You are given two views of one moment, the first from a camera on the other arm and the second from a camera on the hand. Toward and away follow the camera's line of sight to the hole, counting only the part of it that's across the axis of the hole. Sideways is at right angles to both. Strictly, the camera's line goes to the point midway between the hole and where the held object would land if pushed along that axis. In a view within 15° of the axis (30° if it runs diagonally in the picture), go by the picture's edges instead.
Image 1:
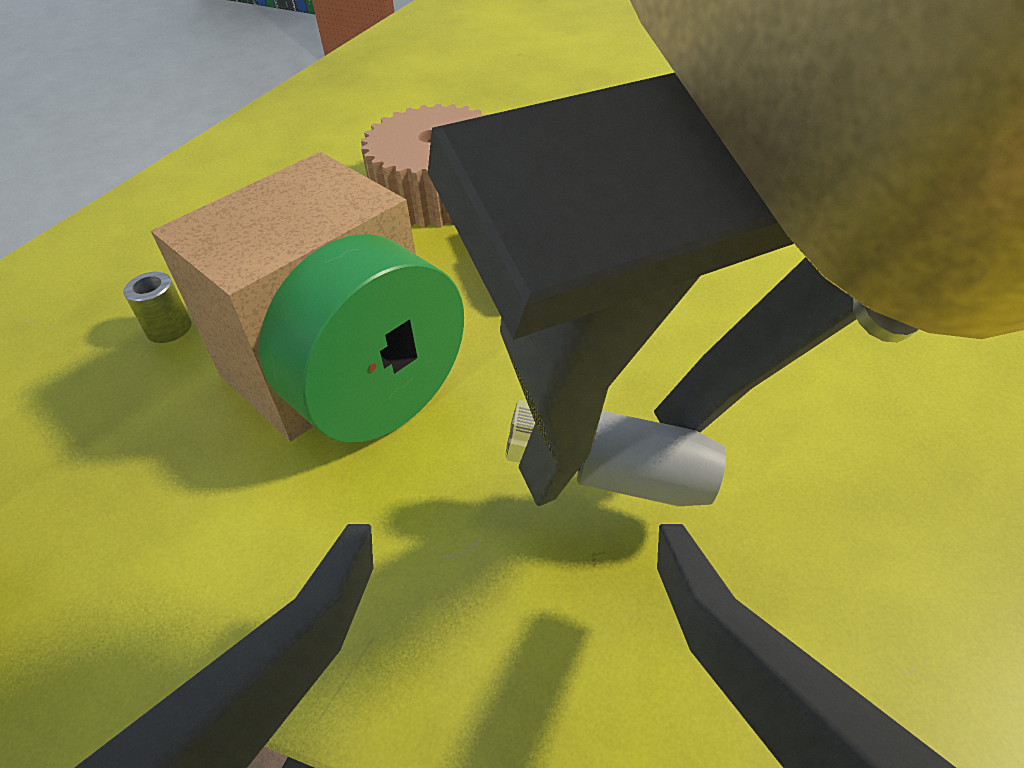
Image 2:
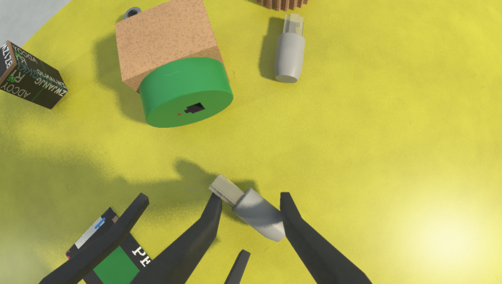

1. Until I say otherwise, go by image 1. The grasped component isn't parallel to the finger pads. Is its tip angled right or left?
left

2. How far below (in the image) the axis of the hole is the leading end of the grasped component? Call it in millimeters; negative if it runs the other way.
0.7

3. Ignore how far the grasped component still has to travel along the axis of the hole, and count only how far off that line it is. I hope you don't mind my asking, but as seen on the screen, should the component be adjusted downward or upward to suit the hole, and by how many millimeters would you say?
Upward, 0.7 mm

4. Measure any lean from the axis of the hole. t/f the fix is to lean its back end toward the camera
true

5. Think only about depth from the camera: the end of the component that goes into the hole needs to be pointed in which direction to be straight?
Away from the camera

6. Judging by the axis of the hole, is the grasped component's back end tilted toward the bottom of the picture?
no

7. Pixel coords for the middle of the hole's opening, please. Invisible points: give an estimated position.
(401, 346)

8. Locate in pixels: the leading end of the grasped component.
(511, 430)

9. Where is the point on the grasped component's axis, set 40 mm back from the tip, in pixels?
(707, 472)

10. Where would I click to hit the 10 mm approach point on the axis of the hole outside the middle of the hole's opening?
(430, 367)

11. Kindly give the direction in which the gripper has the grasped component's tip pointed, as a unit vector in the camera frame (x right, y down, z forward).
[-0.97, -0.21, 0.08]

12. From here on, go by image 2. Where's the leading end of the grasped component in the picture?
(215, 178)

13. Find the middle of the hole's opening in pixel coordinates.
(195, 108)

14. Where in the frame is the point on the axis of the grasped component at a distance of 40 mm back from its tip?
(280, 230)

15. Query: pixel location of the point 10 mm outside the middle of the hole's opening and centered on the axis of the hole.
(201, 126)

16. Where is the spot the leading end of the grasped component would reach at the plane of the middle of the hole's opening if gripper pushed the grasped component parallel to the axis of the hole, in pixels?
(194, 108)

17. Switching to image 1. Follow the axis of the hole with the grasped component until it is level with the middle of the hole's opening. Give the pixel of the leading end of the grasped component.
(399, 349)

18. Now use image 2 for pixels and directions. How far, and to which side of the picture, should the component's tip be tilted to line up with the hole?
33° to the right
